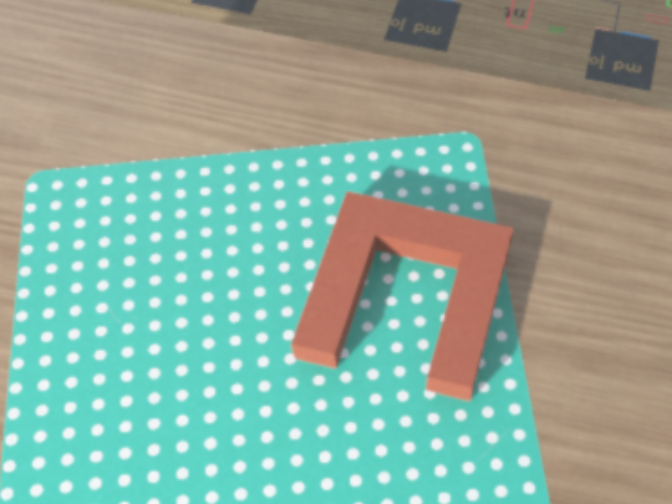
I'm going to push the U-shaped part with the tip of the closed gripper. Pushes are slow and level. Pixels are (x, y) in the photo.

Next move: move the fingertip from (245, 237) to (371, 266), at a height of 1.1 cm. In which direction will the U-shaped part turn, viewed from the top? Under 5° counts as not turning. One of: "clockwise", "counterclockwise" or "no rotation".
no rotation
